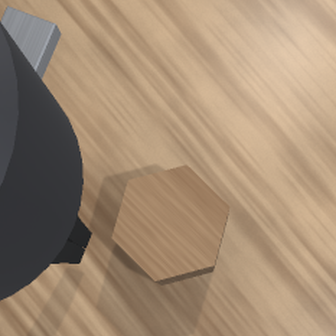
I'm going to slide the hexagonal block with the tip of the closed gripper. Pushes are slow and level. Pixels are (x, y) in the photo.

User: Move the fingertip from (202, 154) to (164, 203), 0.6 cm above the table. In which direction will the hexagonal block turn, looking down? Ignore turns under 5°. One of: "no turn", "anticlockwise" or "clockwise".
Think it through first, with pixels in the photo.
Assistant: In the photo, it goes mostly down.
The center of mass is at (173, 228). Projected to the push's height, it's at (175, 232).
The push's line passes left of the center of mass.
Pushing down, left of the center of mass, turns it counterclockwise.
Answer: anticlockwise
